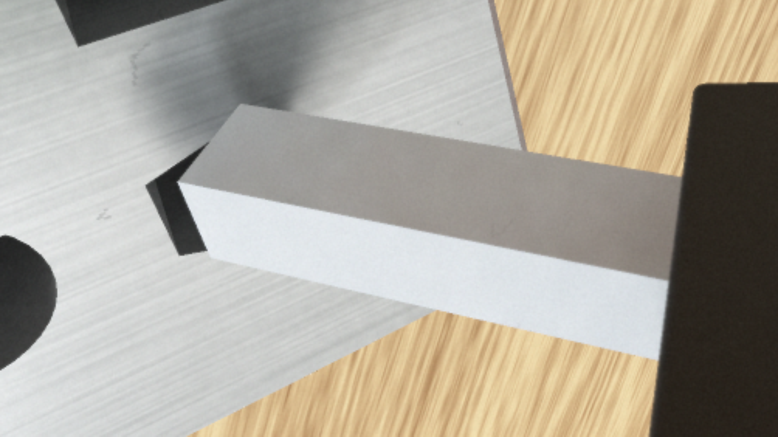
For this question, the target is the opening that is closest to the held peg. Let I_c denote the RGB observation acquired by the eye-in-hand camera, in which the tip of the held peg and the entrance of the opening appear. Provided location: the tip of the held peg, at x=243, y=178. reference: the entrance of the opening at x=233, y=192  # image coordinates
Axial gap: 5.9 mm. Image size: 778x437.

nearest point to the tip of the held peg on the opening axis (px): x=247, y=227
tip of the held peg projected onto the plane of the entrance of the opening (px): x=228, y=145
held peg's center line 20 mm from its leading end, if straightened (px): x=302, y=315

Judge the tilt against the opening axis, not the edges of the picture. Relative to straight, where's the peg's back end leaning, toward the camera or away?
It's leaning toward the camera.

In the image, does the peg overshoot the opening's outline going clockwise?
Yes.

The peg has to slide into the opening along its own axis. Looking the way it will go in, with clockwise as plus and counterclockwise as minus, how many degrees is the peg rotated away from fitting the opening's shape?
+2°

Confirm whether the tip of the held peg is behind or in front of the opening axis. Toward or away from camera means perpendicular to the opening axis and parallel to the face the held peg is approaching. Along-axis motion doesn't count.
in front

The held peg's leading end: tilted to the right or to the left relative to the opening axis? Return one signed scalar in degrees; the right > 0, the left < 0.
-35

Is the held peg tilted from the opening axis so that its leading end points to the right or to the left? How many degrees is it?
35 degrees left
